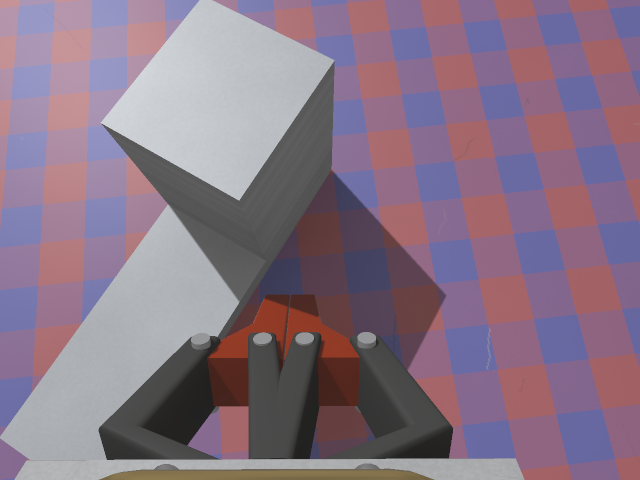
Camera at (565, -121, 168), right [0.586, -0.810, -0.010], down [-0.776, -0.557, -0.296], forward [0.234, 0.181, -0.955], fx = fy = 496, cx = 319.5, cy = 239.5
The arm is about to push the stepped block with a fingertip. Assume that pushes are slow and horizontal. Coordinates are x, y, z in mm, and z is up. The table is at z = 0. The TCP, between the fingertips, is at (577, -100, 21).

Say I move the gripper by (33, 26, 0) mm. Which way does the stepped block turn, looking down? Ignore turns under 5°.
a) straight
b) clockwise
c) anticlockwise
c

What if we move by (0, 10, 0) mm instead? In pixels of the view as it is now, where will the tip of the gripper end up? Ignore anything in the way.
(264, 297)

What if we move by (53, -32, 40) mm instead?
(528, 185)
